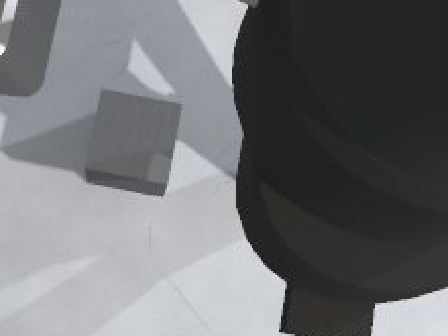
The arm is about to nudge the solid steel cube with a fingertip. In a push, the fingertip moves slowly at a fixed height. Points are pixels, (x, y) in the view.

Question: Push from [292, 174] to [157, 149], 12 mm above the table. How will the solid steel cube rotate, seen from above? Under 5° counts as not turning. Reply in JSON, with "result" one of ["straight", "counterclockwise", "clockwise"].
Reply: {"result": "straight"}
